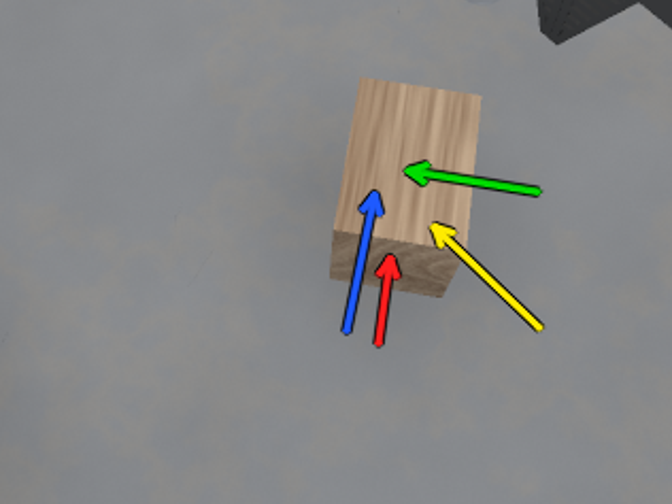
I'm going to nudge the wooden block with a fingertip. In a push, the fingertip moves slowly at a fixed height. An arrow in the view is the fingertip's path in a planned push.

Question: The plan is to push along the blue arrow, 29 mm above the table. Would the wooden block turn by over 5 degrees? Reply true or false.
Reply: true
